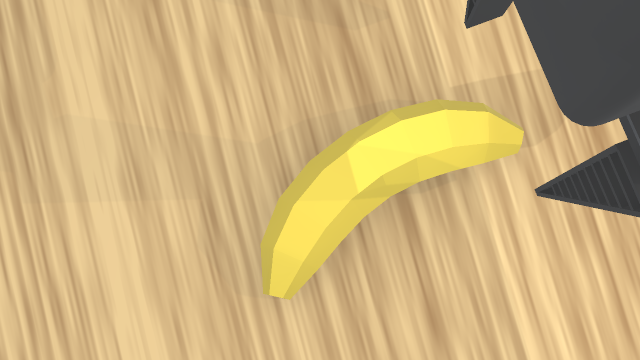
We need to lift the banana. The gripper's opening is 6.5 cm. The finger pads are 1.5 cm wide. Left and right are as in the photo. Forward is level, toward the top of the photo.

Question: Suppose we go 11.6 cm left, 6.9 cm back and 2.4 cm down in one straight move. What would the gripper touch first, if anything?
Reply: Nothing
